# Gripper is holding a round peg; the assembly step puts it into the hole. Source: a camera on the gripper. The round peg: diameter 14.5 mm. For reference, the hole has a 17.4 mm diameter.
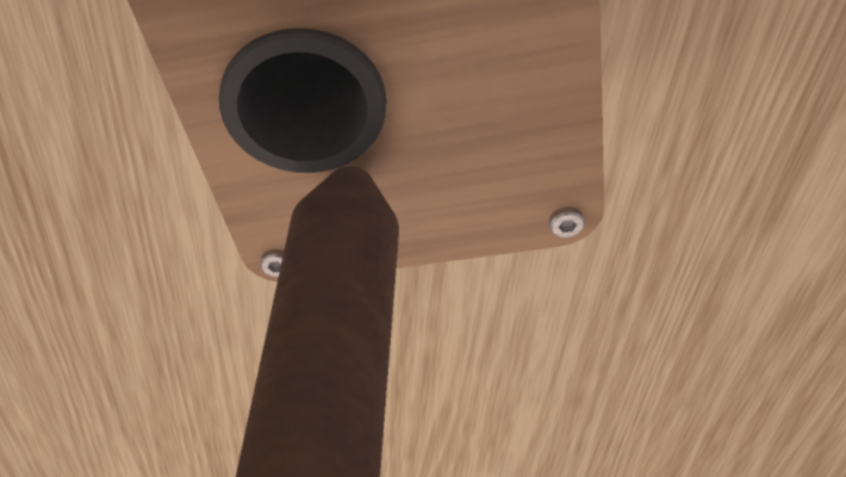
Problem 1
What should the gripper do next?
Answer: Tilt the round peg's rear end 4° right and 3° towards the camera, pivoting on its tip. Shift the round peg 7.5 mm left and 10.9 mm towards the camera. Then guide it straight in.
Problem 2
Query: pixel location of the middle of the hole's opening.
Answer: [301, 109]
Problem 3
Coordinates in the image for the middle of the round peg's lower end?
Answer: [351, 183]
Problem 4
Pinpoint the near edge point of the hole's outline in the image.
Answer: [304, 52]
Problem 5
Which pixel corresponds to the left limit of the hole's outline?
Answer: [236, 104]
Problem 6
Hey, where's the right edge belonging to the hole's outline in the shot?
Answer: [367, 114]
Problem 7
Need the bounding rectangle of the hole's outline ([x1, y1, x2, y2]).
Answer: [237, 52, 367, 161]
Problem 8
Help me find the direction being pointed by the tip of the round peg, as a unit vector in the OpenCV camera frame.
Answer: [0.13, -0.70, 0.70]
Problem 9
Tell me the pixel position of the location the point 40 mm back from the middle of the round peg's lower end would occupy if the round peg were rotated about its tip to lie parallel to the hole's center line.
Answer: [341, 430]
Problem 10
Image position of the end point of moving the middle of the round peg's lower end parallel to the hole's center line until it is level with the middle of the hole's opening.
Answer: [351, 177]
